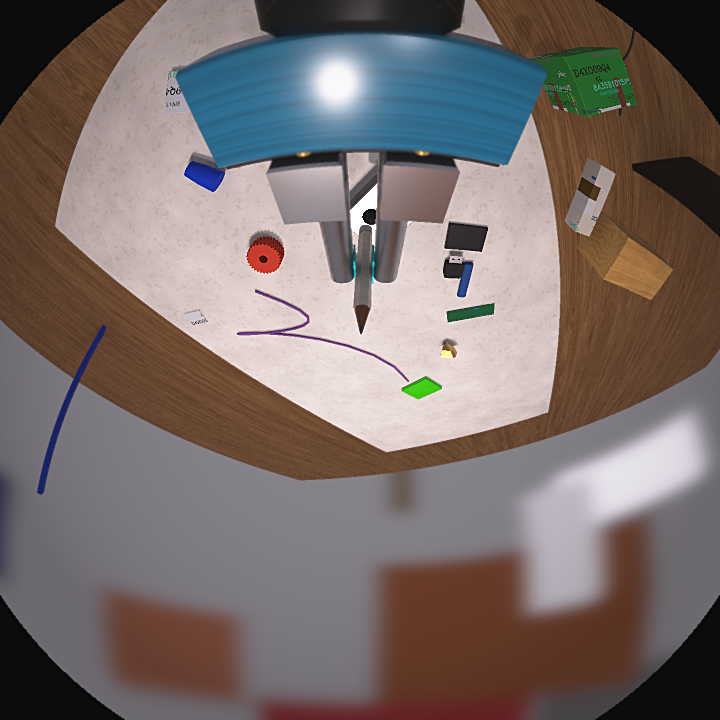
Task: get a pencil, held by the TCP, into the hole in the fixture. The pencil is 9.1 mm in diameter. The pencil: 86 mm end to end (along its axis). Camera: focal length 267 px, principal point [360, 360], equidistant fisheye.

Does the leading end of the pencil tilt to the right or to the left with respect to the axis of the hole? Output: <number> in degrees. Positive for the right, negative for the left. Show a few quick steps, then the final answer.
Leading end at [365, 228]
50 mm back along its center line: [363, 278]
If it were straight, that would be at [366, 270]
The difference has a component of 2.8 px to the left
At about 1.87 px/mm, that's 2.8 / 1.87 = 1.5 mm
Its tail end leans asin(1.5 / 50) = 2° that way, so its leading end points to the right
Answer: +2

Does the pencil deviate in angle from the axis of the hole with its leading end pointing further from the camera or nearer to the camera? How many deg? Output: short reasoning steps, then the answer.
If it were straight, the pencil would be seen about 26° from end-on
It's seen about 33° from end-on
Its tail end leans 33 - 26 = 7° further from the camera, so its leading end points nearer to the camera
Answer: 7° nearer

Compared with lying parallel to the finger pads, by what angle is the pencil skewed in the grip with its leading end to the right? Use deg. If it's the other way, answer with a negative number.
+2

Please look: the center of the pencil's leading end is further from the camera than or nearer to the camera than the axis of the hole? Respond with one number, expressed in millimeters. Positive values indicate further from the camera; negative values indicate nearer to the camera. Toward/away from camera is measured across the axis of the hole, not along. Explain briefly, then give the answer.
Leading end at [365, 228], hole at [371, 216]
Gap along the axis ≈ 42.9 mm
Pushed straight in, it lands at [365, 206]
Its miss has a component of 10.6 px nearer to the camera
Scale that way ≈ 1.08 px/mm
Offset = 10.6 / 1.08 = 9.8 mm
Answer: -9.8
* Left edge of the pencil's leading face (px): [360, 229]
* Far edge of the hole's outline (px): [371, 225]
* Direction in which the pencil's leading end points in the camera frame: [0.04, -0.88, 0.48]
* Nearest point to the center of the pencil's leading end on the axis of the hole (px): [372, 241]
